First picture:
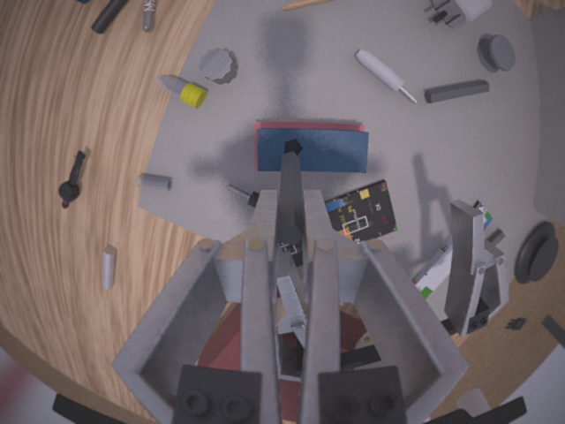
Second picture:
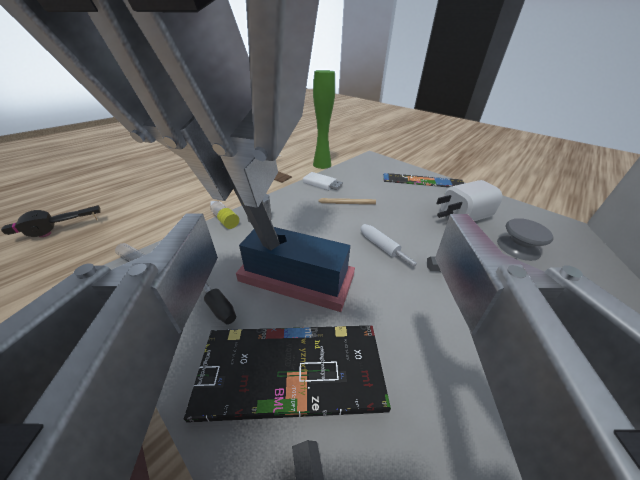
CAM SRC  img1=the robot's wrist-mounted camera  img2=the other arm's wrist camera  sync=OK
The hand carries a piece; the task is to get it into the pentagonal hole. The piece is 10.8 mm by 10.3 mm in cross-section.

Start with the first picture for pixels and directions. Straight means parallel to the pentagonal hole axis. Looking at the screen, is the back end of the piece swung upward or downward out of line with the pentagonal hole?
downward
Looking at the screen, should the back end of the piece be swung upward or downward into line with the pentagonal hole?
upward
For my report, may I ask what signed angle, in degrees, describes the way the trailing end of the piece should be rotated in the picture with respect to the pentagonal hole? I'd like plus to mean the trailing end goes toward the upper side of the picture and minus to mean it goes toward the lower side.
+19°
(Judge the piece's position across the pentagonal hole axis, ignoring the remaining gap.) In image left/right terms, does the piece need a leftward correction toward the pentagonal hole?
No
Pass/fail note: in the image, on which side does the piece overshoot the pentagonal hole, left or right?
Left
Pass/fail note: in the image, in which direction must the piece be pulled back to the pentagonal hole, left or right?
Right
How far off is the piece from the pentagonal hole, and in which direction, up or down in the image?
6.5 mm down
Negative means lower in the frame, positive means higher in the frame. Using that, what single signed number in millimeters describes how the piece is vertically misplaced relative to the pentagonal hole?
-6.5 mm
